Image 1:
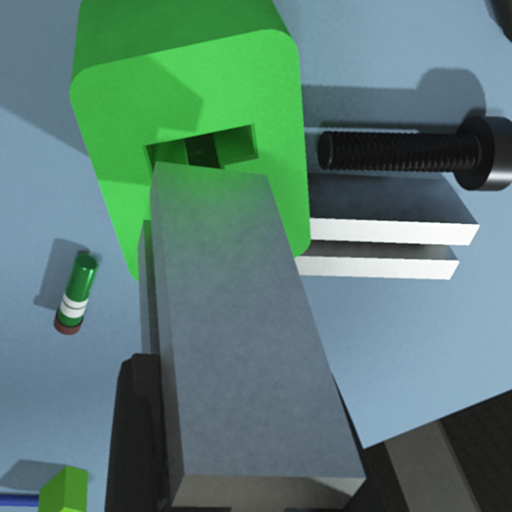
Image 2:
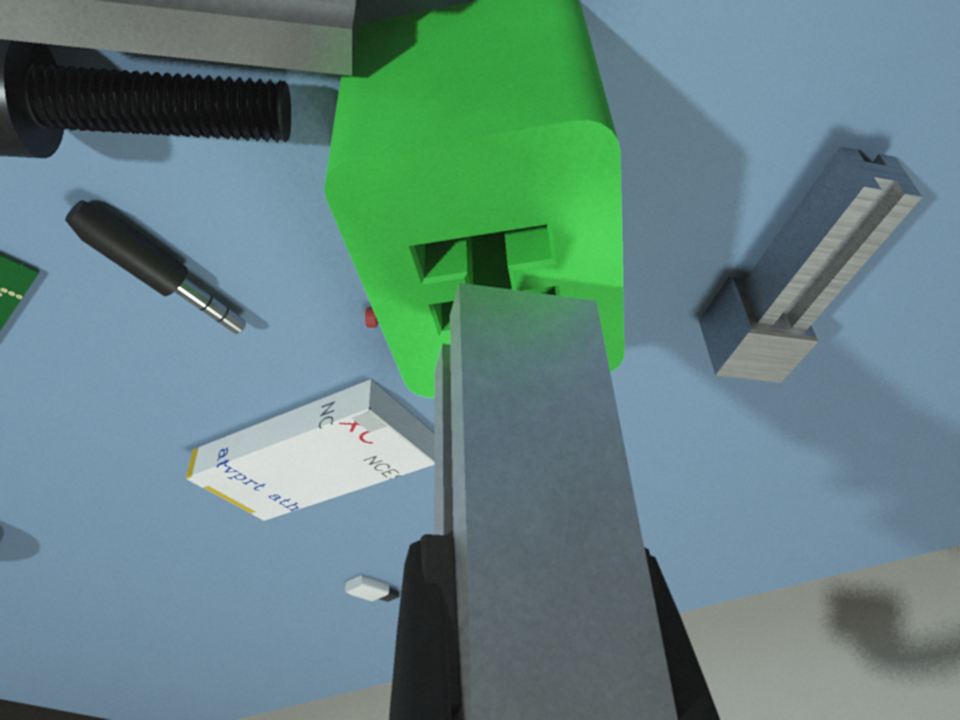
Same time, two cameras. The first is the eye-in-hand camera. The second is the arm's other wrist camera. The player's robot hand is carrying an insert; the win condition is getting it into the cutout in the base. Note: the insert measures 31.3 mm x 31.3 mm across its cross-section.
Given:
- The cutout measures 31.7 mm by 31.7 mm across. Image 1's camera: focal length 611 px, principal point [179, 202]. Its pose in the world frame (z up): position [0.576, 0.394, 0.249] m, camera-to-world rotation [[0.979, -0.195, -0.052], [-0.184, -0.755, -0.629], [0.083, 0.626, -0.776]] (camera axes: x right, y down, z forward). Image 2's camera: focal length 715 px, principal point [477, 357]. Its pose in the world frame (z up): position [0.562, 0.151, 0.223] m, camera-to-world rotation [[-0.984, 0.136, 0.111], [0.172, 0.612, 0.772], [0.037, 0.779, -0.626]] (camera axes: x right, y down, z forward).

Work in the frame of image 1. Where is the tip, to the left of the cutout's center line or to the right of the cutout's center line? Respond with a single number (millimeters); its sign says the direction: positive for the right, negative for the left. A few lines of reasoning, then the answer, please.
Tip at [199, 212], cutout at [206, 178]
Gap along the axis ≈ 16.8 mm
Pushed straight in, it lands at [193, 177]
Its miss has a component of 12.5 px to the left
Scale that way ≈ 3.23 px/mm
Offset = 12.5 / 3.23 = 3.9 mm
=> -3.9

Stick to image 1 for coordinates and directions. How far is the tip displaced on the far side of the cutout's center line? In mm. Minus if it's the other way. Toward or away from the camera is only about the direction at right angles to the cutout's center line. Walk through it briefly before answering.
Image 1: tip at [199, 212], cutout at [206, 178]
Image 2: tip at [511, 337], cutout at [490, 284]
Let g be the gap along the axis, d the offset away from image 1's camera, and s the offset to the right in image 1
s ≈ -3.9 mm
In image 1 it looks 9.0 mm out along the axis: 0.61 g + 0.79 d + 0.01 s = 9.0
In image 2 it looks 12.7 mm out along the axis: 0.71 g - 0.7 d + 0.06 s = 12.7
Solving: g = 16.7 mm, d = -1.5 mm
=> -1.5

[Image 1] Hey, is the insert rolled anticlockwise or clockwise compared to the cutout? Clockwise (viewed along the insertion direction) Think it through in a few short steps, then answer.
Across its tip, its midline runs from [146, 206] to [251, 217]
Matched to the cutout, that would run from [146, 222] to [253, 201]
So it's rolled about 22° clockwise
=> Clockwise

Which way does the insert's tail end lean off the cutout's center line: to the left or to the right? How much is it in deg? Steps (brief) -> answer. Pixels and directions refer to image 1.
Tip at [199, 212]
50 mm back along its center line: [223, 353]
If it were straight, that would be at [223, 353]
The difference has a component of 0.0 px to the right
At about 4.45 px/mm, that's 0.0 / 4.45 = 0.0 mm
Its tail end leans asin(0.0 / 50) = 0° that way
=> 0 degrees
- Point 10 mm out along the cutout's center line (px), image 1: [210, 198]
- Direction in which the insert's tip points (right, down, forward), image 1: [-0.08, -0.63, 0.78]
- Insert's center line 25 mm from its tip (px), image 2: [518, 426]
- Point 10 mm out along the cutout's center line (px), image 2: [492, 314]
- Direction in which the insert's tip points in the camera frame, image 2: [-0.04, -0.78, 0.63]
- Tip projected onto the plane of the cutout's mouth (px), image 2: [506, 286]
